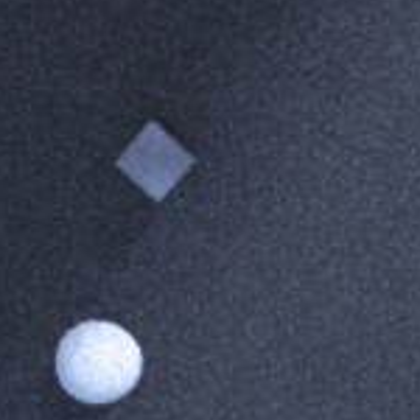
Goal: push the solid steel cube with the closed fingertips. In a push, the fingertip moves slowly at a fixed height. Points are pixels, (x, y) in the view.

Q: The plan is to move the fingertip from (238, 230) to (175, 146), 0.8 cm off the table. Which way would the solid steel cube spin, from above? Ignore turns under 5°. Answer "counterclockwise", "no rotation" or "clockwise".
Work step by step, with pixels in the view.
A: In the view, it goes mostly up.
The center of mass is at (158, 157).
The push's line passes right of the center of mass.
Pushing up, right of the center of mass, turns it counterclockwise.
Answer: counterclockwise
